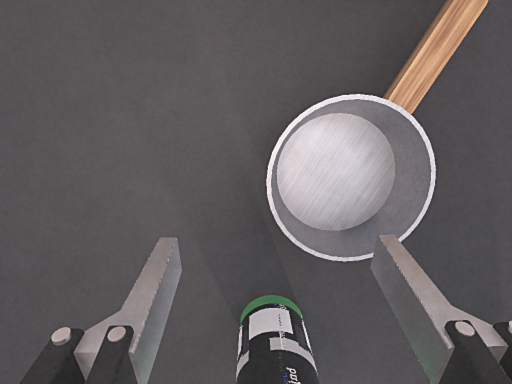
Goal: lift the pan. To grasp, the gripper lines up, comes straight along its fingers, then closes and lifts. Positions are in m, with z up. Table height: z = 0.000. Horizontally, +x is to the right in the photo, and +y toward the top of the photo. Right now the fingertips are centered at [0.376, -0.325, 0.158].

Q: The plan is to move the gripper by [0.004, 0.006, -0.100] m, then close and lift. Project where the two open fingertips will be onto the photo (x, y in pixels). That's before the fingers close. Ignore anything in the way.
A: [216, 192] and [328, 191]

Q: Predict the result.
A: The fingers miss it, and close on air.

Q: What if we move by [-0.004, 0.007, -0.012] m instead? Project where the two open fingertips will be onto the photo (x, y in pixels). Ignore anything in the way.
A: [176, 230] and [356, 227]

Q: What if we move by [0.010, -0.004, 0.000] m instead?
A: [202, 263] and [395, 261]
